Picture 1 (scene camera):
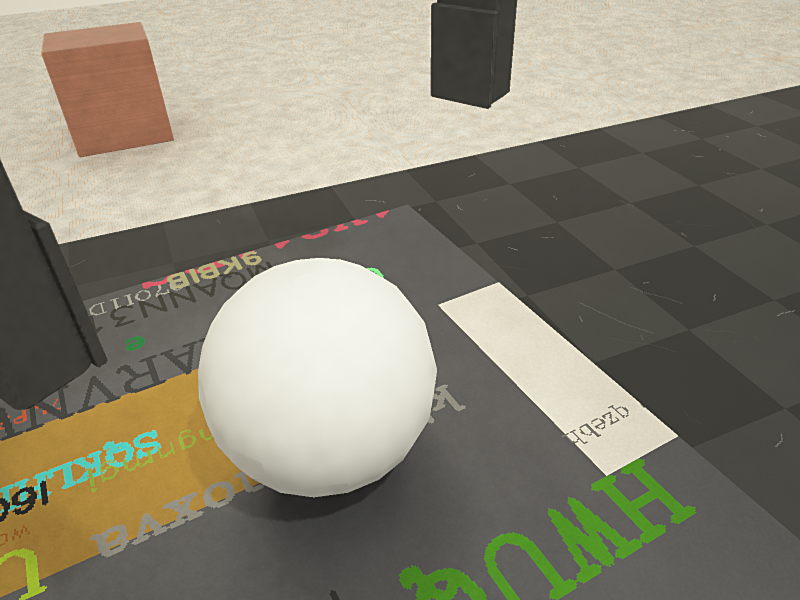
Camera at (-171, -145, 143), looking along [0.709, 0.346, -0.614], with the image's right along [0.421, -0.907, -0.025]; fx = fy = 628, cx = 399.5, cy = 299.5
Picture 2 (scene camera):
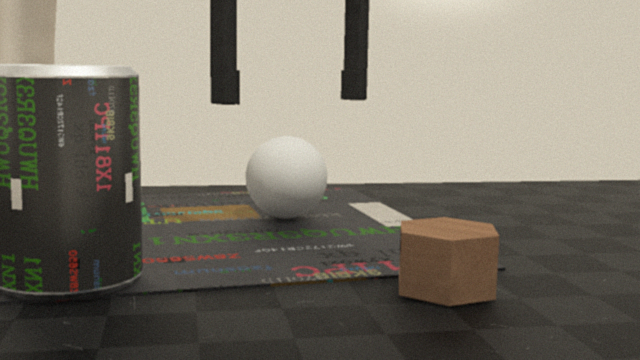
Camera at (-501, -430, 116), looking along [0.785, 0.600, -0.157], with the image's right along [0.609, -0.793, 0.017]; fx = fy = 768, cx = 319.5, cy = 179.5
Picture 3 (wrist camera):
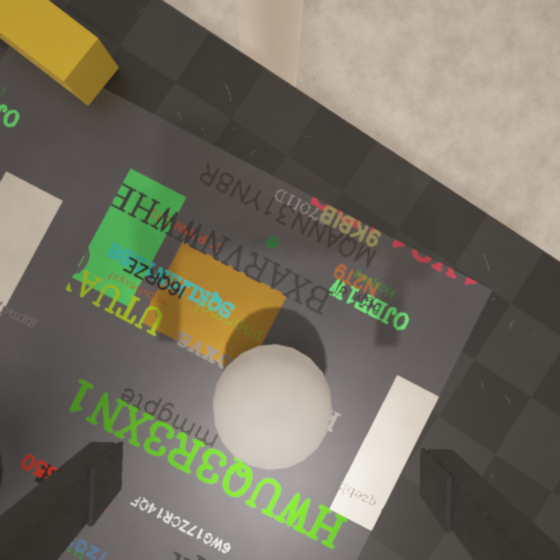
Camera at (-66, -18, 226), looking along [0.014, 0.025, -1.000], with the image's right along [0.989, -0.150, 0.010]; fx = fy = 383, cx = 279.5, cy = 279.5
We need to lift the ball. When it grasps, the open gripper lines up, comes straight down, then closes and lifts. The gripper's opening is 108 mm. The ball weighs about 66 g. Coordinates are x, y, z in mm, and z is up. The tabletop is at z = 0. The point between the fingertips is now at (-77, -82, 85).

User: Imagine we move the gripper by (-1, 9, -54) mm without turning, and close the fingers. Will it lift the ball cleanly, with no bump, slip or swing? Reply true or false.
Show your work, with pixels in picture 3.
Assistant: Open fingertips: (161, 398) and (375, 403)
Their height above the table: 31 mm
Way in: clear.
The fingers overlap it by 29 mm from their tips.
Width at the pads: 59 mm
Once gripped, the pads press on it about 5° from head-on.
Weight: about 66 g
Center of mass: (272, 404), 2 mm horizontally from the middle of where it's gripped
The pads can hold that.
Answer: true

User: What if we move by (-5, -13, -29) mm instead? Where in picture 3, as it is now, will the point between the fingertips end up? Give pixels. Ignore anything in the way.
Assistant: (265, 469)

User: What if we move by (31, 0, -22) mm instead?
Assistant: (345, 432)
